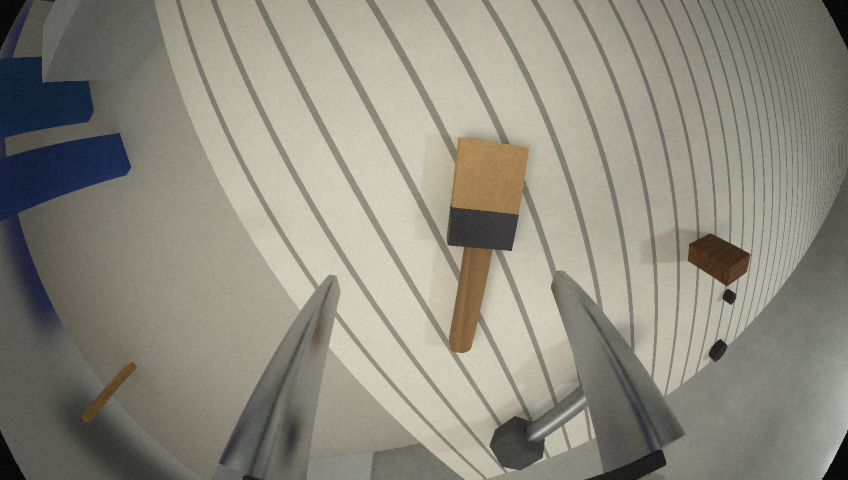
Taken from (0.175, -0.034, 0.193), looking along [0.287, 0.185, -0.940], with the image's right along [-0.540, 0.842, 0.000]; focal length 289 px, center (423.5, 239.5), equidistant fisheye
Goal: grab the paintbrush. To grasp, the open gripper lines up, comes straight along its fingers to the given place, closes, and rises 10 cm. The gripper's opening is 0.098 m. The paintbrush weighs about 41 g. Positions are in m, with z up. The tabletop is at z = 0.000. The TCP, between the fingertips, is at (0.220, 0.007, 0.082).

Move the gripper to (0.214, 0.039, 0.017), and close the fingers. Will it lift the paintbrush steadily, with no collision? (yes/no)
no

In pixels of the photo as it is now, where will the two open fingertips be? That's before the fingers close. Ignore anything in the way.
(411, 252) and (551, 249)

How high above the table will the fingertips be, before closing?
0.017 m

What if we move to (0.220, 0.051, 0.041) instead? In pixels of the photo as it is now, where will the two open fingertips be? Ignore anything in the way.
(422, 286) and (572, 280)

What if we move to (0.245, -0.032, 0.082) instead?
(251, 278) and (454, 281)

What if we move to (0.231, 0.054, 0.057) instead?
(415, 315) and (573, 307)

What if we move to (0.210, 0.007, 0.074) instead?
(351, 259) and (558, 256)

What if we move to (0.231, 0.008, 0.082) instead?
(329, 302) and (538, 298)

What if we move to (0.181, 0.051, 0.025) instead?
(455, 226) and (594, 225)

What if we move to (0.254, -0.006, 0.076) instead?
(294, 310) and (485, 312)

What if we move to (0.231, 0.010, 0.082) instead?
(333, 303) and (540, 299)
